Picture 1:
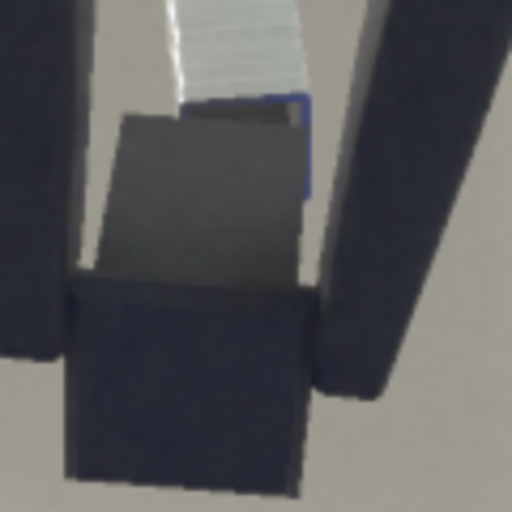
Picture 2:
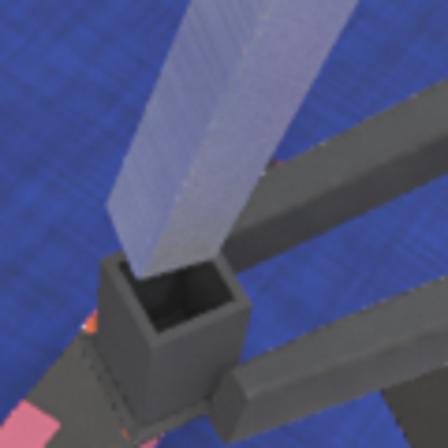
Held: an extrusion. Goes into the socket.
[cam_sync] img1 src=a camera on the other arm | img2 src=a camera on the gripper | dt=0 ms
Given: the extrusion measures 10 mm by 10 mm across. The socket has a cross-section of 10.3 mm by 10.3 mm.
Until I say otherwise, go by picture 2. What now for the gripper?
Swing the extrusion's rear end 8.6 deg left and 3.5 deg away from the camera, pivoting on its leading end. Twist it 5.1 deg counterclockwise, as seen from its rear end. Shift the extrusion 2.5 mm right and 0.9 mm towards the camera. Then push it straight in.
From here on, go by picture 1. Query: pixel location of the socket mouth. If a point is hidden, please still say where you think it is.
(210,202)
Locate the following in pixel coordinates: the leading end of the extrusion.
(245,153)
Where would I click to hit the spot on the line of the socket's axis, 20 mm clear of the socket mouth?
(227,67)
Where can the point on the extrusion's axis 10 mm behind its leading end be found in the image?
(236,77)
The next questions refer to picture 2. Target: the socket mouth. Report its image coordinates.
(176,281)
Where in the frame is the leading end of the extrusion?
(161,229)
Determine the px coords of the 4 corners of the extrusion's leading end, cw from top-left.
(104,201), (186,180), (218,256), (136,280)
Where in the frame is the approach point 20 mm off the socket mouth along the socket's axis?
(190,192)
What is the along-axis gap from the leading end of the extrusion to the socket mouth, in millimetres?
10.0
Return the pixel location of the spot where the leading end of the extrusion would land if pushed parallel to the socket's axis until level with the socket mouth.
(156,272)
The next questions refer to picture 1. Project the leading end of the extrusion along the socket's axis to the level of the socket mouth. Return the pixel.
(238,224)
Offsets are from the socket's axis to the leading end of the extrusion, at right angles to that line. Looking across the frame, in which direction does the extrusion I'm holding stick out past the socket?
To the right.
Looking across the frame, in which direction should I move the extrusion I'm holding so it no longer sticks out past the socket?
To the left.
